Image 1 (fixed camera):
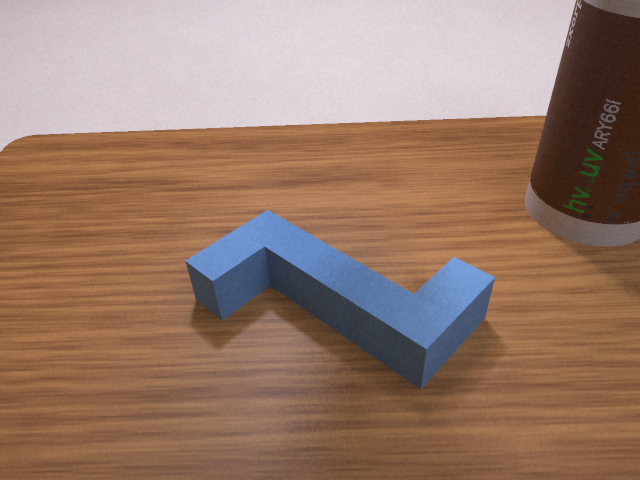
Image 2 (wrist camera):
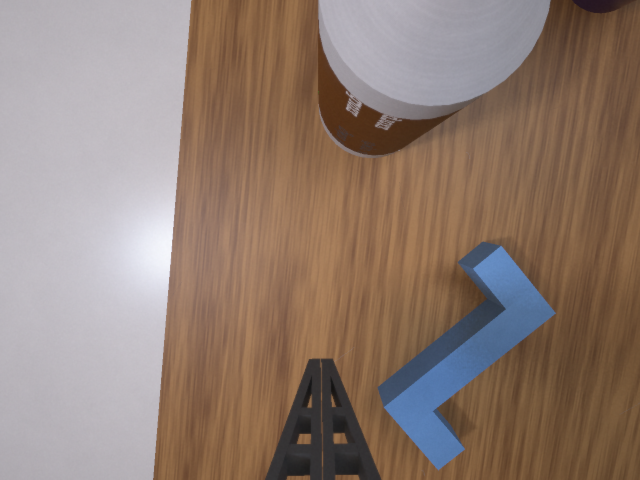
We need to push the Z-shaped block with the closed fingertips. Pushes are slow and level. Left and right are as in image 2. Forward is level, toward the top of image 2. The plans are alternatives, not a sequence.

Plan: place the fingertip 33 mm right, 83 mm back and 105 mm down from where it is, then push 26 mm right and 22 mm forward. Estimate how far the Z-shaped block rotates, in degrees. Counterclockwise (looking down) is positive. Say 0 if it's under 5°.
0

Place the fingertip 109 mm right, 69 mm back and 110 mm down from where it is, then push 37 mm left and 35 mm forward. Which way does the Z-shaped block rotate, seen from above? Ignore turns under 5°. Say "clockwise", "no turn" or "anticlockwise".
clockwise

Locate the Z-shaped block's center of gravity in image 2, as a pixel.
(461, 352)

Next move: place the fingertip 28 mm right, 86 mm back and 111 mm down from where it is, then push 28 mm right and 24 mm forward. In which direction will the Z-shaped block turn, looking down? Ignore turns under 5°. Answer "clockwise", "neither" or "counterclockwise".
neither

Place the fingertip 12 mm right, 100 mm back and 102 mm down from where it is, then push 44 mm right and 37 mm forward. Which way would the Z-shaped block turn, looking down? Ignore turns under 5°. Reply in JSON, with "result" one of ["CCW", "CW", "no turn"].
{"result": "no turn"}

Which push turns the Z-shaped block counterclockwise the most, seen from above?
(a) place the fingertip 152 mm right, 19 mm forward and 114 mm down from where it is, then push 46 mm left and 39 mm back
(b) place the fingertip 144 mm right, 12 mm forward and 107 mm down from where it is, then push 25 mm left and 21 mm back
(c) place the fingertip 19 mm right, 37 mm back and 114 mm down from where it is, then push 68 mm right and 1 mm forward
(c)
